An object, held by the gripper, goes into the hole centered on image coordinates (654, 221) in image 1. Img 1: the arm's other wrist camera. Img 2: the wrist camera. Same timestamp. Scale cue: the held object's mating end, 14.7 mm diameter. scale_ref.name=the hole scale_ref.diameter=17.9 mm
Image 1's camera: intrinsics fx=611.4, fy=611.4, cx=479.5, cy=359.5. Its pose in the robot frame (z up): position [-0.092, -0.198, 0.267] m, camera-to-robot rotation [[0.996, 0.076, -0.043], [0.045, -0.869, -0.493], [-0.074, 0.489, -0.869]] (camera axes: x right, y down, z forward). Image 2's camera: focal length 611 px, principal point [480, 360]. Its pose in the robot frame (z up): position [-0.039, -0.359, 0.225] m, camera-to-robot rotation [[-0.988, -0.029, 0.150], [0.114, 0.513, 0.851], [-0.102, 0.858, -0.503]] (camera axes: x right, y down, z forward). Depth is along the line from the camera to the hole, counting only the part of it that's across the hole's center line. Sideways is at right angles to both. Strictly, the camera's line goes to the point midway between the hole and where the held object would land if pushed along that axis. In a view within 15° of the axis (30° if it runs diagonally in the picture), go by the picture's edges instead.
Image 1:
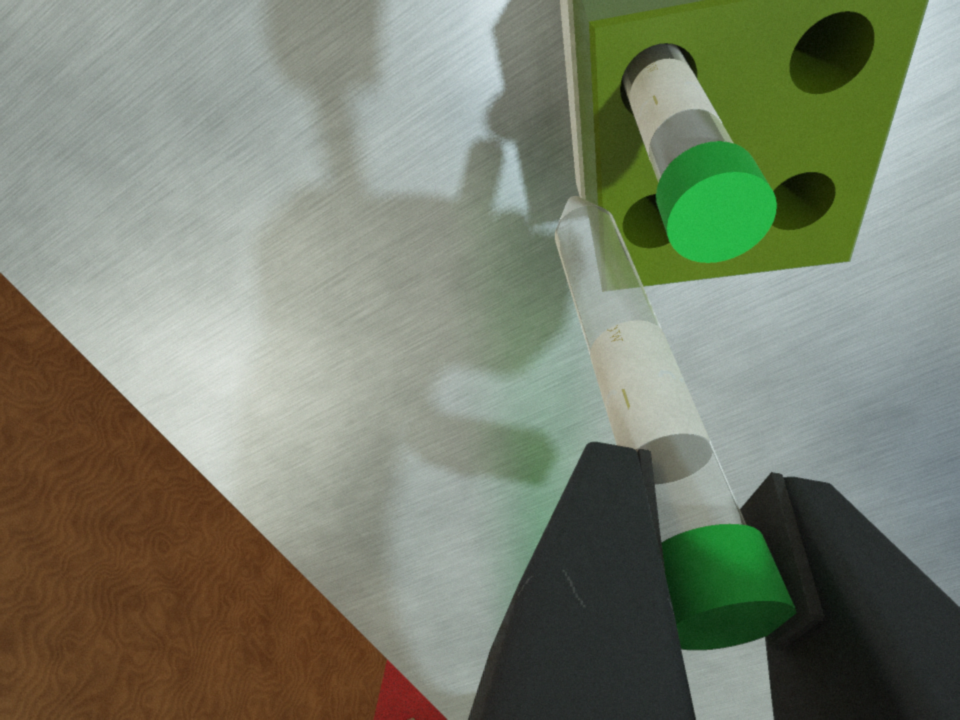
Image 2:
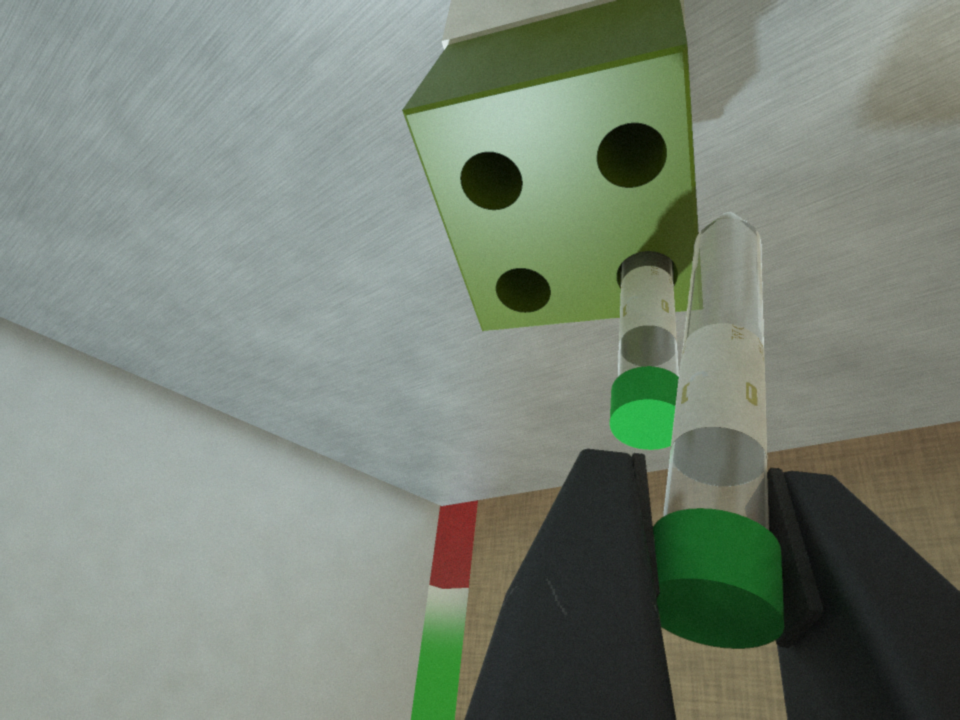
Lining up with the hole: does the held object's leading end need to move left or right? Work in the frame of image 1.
right

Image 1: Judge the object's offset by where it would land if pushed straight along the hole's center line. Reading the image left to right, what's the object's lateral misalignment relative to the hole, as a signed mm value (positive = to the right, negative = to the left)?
-19.0 mm

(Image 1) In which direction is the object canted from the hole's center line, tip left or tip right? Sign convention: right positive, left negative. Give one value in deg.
-6

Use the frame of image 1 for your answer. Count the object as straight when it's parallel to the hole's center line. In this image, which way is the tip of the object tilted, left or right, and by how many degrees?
Left, 6 degrees

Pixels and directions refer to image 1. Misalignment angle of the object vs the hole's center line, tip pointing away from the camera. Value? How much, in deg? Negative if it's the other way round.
-4

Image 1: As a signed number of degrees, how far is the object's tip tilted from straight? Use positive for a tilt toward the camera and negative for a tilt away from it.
+4°

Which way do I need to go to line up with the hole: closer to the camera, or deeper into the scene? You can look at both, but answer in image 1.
Deeper into the scene.

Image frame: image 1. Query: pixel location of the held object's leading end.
[574, 202]

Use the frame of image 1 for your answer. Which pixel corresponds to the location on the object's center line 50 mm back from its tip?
[624, 339]

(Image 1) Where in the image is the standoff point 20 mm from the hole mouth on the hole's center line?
[668, 264]

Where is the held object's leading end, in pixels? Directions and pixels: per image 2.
[728, 218]

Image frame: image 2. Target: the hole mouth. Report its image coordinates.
[631, 156]

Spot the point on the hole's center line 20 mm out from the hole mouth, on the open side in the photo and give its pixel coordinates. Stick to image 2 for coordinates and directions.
[630, 194]

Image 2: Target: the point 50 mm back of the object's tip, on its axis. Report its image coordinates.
[722, 344]

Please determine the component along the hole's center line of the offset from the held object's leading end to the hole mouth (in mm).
10.4 mm

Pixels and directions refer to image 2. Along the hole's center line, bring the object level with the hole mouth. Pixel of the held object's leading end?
[724, 198]

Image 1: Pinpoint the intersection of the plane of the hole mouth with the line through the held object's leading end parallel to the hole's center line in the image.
[570, 181]
